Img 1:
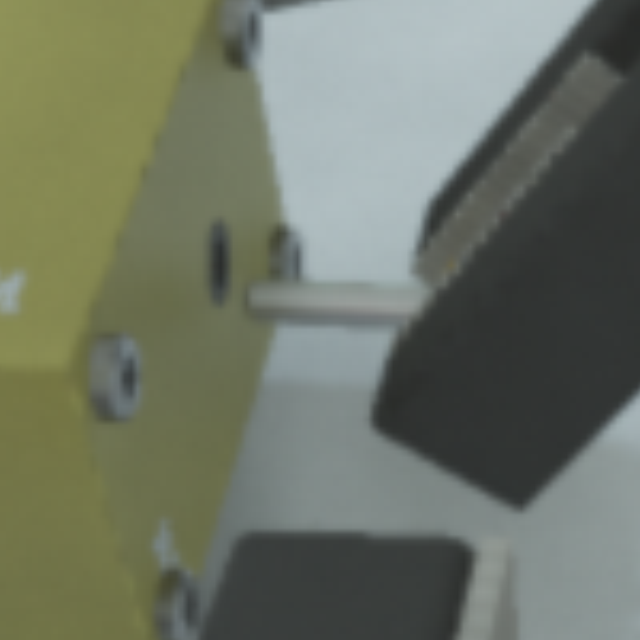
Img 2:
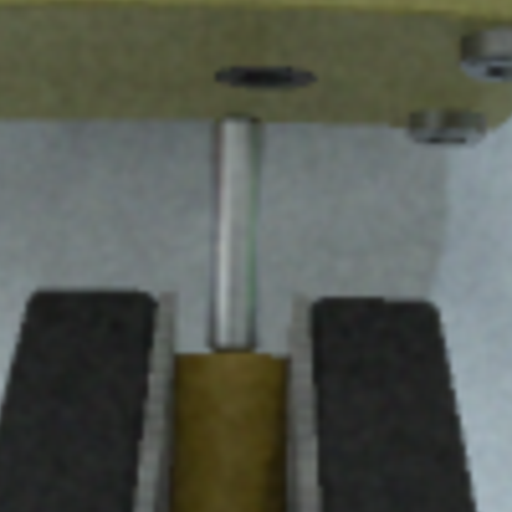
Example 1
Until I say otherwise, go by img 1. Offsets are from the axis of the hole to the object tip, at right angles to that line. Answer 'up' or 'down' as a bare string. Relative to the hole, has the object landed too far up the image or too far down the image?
down
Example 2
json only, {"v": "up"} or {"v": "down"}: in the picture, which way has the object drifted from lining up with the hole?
{"v": "down"}
